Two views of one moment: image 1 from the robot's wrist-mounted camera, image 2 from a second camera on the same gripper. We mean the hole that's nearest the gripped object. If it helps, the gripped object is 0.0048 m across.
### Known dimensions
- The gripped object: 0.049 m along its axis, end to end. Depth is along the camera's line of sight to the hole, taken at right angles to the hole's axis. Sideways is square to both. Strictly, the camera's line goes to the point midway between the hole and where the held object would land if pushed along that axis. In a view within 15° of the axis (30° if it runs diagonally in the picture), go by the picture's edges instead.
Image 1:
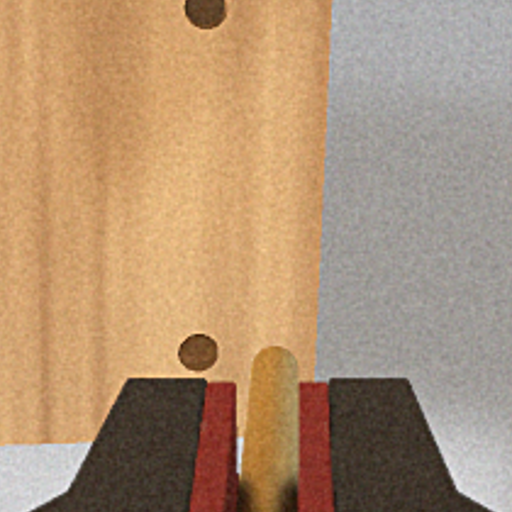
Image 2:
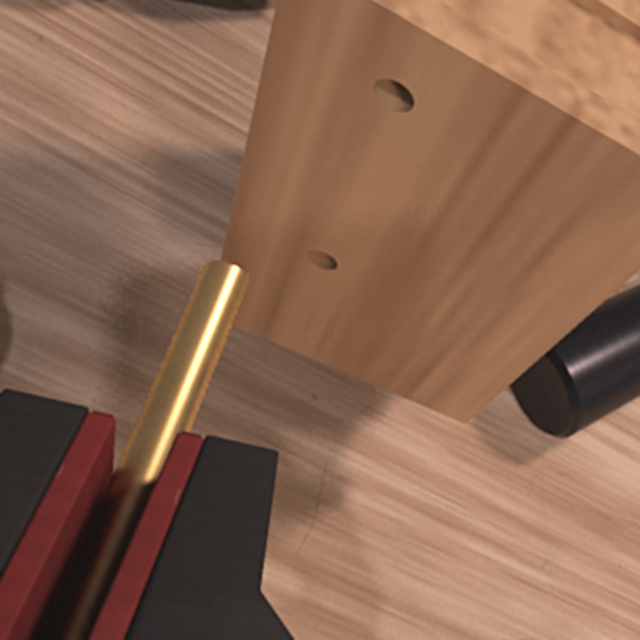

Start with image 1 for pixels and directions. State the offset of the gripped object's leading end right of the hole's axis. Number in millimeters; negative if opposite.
8.3
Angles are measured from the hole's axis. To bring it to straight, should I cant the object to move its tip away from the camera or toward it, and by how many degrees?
Tip toward the camera, 4°
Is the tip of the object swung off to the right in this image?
Yes.
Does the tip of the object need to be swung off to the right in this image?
No.
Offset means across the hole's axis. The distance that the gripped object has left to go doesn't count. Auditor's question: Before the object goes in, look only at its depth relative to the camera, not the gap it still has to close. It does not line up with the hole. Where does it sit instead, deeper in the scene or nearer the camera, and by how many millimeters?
Nearer the camera, 8.5 mm
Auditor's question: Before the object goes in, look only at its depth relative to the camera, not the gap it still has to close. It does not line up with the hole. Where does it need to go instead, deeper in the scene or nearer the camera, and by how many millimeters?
Deeper in the scene, 8.5 mm
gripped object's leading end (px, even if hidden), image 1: (275, 366)
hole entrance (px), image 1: (198, 352)
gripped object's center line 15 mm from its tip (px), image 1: (271, 434)
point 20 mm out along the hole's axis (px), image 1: (206, 432)
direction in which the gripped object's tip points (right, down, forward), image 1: [0.00, -0.16, 0.99]
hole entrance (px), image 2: (393, 96)
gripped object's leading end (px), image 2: (229, 268)
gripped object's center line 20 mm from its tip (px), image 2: (156, 443)
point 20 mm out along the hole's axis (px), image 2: (323, 219)
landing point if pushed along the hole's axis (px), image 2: (325, 116)
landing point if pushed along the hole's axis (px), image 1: (252, 278)
